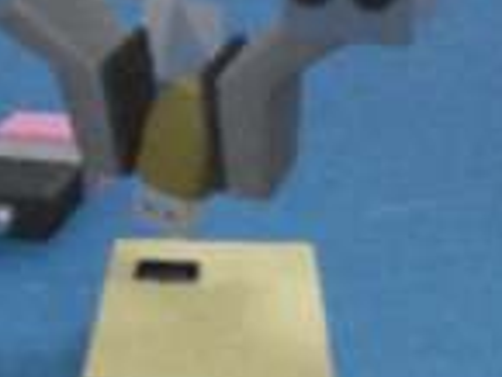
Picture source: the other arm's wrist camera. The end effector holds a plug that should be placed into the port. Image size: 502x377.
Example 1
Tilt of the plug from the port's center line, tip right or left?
left

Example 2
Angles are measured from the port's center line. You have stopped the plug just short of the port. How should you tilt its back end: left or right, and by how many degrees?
Left, 12°

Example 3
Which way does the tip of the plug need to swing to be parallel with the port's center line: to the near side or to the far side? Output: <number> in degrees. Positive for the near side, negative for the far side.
3

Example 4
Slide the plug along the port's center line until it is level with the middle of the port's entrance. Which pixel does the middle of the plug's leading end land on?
[164, 262]

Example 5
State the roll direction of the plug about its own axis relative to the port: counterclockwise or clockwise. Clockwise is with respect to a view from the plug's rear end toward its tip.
clockwise

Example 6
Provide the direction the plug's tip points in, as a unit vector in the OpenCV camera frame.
[-0.15, 0.82, 0.55]

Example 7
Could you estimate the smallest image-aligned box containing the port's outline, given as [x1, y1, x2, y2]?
[133, 259, 199, 282]

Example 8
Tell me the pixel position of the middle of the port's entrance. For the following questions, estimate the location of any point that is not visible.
[167, 270]

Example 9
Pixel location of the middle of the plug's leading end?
[165, 223]

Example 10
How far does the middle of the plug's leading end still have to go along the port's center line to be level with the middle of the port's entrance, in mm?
7.8 mm

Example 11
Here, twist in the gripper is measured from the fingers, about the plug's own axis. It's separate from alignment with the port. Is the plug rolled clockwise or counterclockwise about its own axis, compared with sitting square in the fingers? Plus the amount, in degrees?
Can't tell exactly from this view: somewhere between 14° clockwise and 14° counterclockwise. I'd look again from closer, or from another side.

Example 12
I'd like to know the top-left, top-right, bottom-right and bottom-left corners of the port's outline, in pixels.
[137, 259], [199, 261], [197, 282], [133, 280]

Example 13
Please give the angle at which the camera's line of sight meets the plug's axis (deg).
63°

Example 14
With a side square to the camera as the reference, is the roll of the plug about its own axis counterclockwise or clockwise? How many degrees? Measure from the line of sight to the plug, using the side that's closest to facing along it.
Unclear from this view: somewhere between 47° clockwise and 20° clockwise. A closer look or another angle would help.
